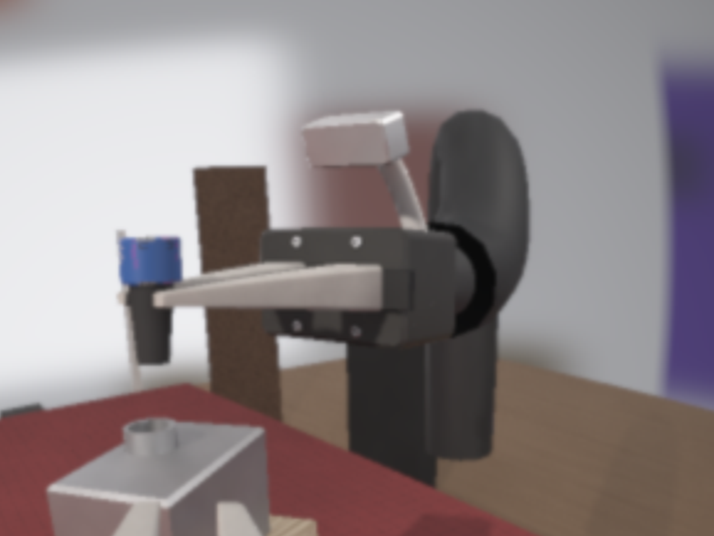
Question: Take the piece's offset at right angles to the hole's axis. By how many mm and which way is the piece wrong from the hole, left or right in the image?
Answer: 4.0 mm right
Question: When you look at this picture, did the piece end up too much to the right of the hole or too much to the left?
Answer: right
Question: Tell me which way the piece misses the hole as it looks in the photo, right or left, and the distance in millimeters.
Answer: Right, 4.0 millimeters
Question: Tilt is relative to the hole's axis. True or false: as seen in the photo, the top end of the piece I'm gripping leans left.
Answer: False
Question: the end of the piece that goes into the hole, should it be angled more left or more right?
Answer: right
